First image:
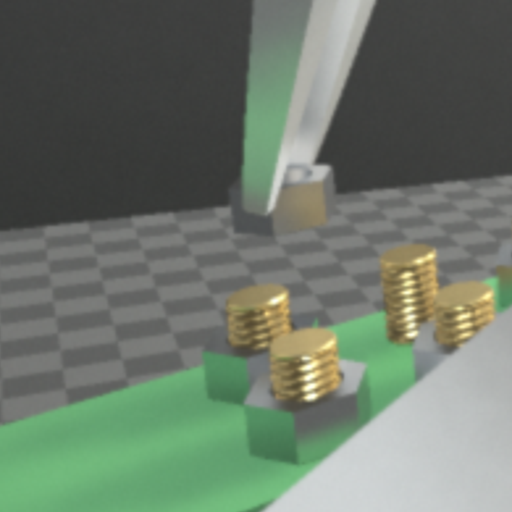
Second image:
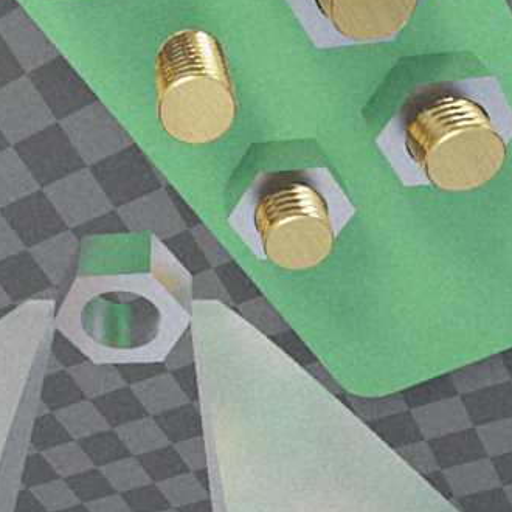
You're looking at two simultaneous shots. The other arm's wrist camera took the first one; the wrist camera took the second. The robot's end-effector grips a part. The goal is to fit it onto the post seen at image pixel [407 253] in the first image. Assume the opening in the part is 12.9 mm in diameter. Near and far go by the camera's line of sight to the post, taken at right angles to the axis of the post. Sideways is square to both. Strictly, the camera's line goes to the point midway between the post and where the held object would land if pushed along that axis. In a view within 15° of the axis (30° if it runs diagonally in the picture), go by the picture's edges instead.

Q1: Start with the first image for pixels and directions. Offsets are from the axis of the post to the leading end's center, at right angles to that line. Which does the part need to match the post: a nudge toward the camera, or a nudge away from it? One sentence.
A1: It needs a nudge toward the camera.
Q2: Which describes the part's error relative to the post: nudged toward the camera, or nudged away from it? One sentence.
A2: It's nudged away from the camera.
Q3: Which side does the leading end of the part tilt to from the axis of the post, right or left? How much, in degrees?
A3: 0 degrees
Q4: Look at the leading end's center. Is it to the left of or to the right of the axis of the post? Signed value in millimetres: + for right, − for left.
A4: -23.8
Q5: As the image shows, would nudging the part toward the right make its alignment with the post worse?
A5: No
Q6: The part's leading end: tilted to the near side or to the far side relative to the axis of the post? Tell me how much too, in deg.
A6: 2 degrees to the near side
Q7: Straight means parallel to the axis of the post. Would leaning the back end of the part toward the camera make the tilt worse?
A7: No
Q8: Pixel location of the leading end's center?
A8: [286, 221]
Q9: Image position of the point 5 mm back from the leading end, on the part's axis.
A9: [284, 199]
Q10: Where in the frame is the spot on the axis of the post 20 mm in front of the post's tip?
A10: [398, 164]
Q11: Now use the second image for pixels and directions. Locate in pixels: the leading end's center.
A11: [124, 277]
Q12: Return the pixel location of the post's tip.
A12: [196, 111]
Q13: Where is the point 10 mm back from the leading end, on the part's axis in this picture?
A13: [121, 320]
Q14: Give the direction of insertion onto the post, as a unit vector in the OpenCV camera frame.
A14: [0.06, -0.58, 0.81]
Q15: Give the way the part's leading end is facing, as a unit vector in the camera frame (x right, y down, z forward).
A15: [0.10, -0.59, 0.80]
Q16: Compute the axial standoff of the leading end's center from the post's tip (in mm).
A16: 4.8
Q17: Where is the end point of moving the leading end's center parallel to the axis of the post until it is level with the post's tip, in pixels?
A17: [125, 258]
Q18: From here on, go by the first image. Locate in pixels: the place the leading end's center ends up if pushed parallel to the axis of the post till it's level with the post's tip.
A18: [288, 242]
